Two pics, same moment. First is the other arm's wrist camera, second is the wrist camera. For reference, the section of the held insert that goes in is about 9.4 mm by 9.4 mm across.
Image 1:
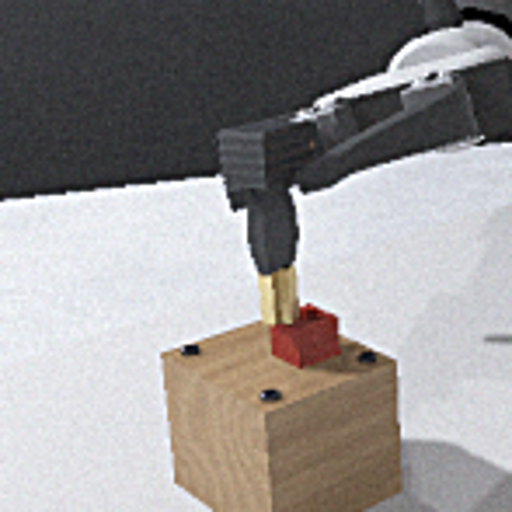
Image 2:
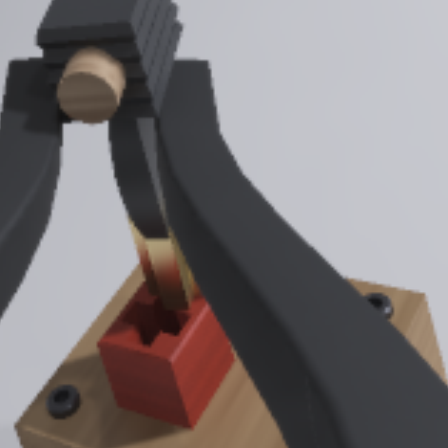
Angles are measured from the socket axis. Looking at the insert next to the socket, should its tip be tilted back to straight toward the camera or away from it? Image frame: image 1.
Its tip should be tilted back away from the camera.
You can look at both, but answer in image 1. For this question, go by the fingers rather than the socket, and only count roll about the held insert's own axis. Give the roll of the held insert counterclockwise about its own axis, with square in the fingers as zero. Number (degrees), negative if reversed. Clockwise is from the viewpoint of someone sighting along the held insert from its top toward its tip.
-13
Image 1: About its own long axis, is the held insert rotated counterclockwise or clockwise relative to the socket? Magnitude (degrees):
20° counterclockwise
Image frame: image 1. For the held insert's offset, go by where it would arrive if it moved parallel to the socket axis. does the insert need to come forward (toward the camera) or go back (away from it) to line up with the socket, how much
back, 3 mm
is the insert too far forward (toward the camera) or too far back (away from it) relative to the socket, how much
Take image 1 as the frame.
too far forward, 3 mm
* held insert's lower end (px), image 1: x=280, y=319
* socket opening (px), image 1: x=303, y=315
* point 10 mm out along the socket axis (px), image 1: x=301, y=279
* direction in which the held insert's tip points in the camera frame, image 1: [0.02, 0.97, 0.24]
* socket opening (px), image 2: x=155, y=318
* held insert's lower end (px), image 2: x=183, y=285
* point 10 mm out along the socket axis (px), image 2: x=136, y=258
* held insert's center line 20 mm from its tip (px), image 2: x=151, y=171
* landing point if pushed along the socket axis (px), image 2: x=184, y=288
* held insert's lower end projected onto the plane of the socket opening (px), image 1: x=280, y=321
